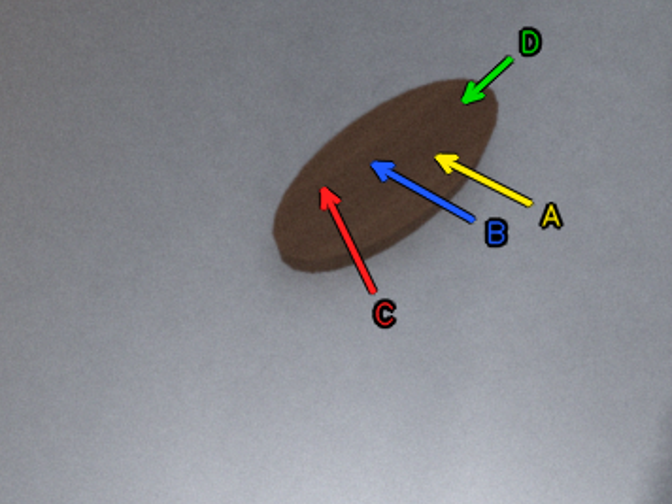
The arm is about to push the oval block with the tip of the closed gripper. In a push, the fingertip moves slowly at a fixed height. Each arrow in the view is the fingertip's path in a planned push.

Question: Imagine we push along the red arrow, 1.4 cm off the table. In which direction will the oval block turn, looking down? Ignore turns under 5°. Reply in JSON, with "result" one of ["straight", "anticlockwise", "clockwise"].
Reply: {"result": "clockwise"}
